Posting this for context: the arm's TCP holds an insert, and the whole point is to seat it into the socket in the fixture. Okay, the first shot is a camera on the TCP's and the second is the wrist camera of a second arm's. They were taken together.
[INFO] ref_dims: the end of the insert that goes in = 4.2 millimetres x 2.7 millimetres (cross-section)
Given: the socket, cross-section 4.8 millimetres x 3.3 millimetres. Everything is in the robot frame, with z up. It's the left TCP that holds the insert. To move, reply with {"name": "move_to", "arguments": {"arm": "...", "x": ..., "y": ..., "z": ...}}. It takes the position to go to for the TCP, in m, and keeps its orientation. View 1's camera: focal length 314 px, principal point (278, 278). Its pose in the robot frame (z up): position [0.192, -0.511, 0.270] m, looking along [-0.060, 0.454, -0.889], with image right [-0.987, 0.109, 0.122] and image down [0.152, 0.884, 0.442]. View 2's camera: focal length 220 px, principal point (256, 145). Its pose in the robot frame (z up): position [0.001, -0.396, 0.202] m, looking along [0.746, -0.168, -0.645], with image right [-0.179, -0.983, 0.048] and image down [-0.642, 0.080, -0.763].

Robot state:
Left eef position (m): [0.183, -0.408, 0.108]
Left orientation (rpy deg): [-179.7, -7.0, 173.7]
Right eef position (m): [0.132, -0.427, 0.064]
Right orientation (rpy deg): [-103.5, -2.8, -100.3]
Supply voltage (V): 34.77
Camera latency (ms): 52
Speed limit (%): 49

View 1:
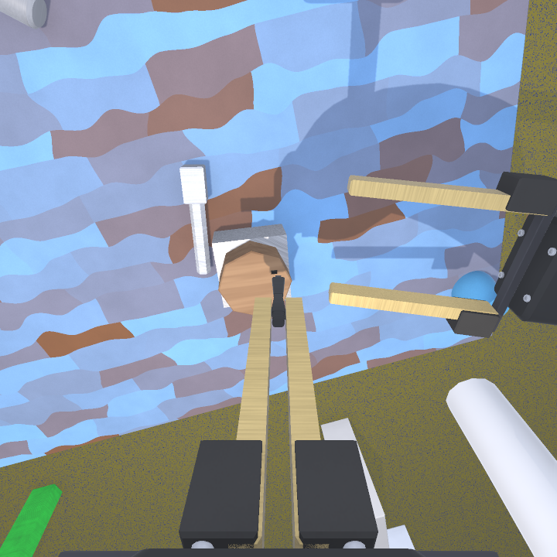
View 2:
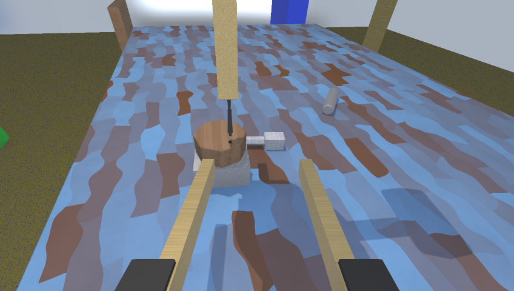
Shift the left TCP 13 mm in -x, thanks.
{"name": "move_to", "arguments": {"arm": "left", "x": 0.170, "y": -0.408, "z": 0.108}}
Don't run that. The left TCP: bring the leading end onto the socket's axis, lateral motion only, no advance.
{"name": "move_to", "arguments": {"arm": "left", "x": 0.185, "y": -0.407, "z": 0.108}}
